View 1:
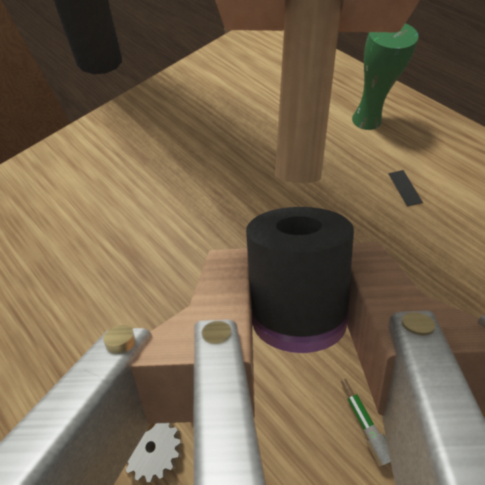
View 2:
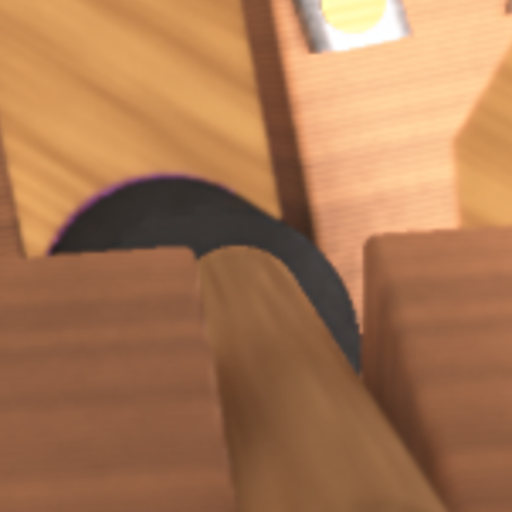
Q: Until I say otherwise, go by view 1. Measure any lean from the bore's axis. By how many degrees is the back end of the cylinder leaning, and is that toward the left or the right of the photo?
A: 5°, toward the right.
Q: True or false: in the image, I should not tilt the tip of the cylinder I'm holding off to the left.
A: True
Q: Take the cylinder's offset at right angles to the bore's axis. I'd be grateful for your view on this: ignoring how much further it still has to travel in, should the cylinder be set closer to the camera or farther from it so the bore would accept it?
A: farther
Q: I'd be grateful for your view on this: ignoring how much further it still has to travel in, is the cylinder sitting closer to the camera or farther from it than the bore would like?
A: closer
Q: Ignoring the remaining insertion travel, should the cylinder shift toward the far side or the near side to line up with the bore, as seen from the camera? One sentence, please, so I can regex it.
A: It should shift toward the far side.
